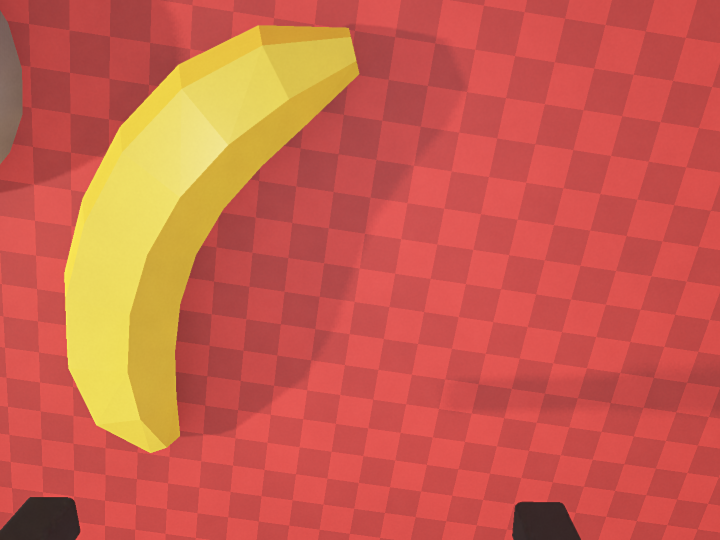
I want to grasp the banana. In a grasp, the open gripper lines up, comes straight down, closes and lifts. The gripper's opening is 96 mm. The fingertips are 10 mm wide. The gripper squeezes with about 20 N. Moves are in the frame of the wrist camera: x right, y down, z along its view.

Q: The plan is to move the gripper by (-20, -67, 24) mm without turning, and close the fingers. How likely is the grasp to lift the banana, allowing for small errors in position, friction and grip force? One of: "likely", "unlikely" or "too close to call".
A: likely

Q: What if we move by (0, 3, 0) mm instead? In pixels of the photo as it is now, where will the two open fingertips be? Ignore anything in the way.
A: (78, 530) and (512, 535)

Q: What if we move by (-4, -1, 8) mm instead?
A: (79, 495) and (484, 499)

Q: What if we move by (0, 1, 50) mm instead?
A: (161, 445) and (467, 447)
